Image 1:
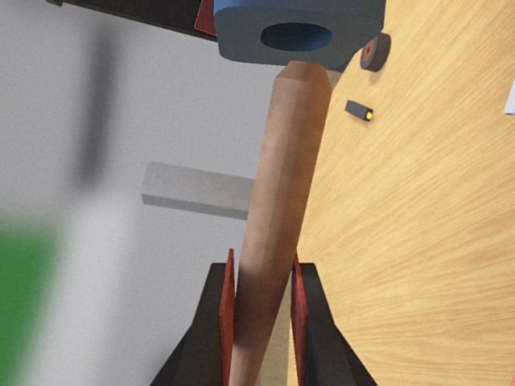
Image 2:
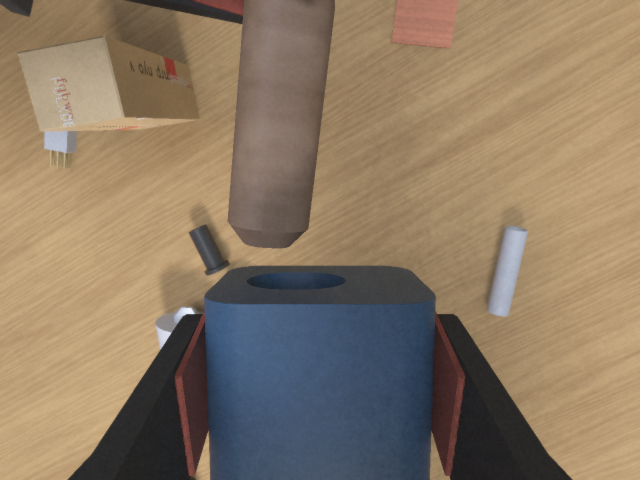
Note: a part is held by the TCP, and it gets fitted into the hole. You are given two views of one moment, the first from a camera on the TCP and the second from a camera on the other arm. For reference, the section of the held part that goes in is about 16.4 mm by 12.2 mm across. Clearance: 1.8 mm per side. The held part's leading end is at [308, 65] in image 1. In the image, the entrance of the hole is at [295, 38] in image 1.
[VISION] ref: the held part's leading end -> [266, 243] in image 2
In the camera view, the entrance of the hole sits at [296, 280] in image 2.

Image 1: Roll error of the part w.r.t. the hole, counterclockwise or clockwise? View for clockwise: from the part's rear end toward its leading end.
counterclockwise
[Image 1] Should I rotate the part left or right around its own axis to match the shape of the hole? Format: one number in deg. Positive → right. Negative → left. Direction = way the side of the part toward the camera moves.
+15
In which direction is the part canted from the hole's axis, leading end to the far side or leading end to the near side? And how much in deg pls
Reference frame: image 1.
near side, 6°
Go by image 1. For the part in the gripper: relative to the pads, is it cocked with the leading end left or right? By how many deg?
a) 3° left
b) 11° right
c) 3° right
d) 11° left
b
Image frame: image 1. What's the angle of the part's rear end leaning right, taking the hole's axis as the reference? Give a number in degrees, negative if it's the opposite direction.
-8
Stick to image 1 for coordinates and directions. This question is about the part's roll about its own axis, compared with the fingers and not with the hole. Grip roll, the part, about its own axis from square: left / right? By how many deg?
left, 12°
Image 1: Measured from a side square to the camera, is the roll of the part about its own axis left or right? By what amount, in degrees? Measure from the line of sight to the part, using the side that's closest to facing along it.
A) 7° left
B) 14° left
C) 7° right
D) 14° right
A
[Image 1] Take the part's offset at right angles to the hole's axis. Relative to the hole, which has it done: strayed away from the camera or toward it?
toward
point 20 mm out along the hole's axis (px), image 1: [289, 128]
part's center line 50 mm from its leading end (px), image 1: [262, 280]
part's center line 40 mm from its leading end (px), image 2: [287, 33]
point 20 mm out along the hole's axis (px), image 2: [295, 180]
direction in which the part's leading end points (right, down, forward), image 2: [-0.12, 0.96, 0.25]
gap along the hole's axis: 7 mm
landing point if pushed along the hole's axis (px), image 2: [267, 277]
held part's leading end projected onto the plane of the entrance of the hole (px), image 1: [310, 30]
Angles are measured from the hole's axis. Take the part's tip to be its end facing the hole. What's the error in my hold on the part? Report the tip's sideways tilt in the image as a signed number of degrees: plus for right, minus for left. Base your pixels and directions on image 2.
-6°
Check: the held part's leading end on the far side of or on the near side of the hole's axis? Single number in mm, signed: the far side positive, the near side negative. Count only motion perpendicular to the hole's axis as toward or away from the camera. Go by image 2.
+3
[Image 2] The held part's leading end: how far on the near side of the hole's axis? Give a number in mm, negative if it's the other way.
-3
